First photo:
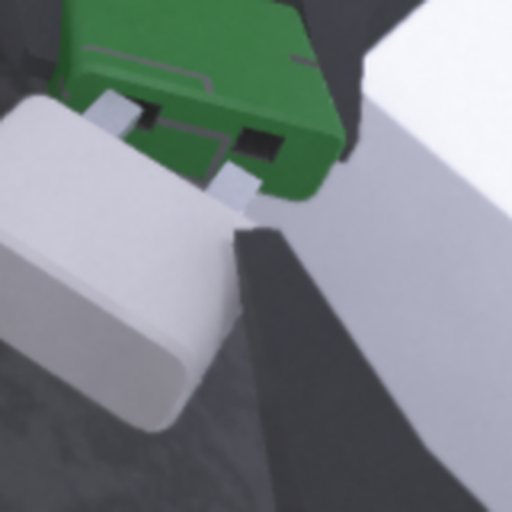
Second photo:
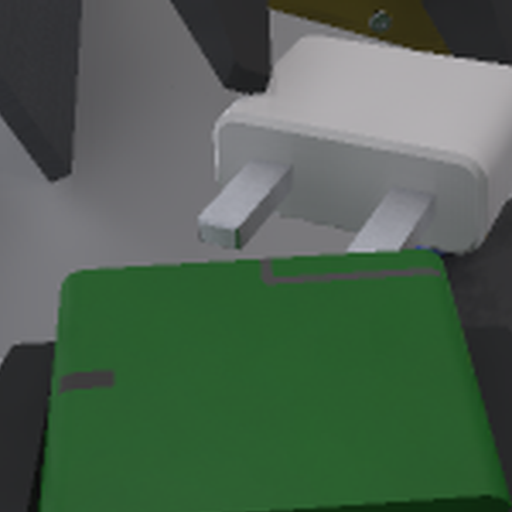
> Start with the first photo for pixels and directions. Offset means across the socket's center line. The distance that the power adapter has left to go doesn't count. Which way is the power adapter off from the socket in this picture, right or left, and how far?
Left, 3.0 mm

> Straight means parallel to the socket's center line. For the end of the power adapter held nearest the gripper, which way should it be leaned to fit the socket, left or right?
right

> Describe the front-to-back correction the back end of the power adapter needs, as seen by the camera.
Leaning away from the camera

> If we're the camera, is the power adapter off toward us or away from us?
toward us

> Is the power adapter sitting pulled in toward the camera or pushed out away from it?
Pulled in toward the camera, 3.0 mm.

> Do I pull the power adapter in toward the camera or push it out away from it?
Push it out away from the camera, 3.0 mm.

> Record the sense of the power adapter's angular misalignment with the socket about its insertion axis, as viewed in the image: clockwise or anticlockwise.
clockwise

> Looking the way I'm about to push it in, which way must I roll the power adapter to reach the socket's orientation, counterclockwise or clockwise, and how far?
Counterclockwise, 2°.

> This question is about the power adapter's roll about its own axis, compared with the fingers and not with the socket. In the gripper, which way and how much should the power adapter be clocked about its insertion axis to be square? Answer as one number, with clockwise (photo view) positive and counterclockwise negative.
-23°

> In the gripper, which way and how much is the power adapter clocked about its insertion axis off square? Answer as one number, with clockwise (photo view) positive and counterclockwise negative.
23°

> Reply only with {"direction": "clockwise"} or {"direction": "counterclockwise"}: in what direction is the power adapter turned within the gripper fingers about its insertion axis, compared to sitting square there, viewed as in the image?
{"direction": "clockwise"}
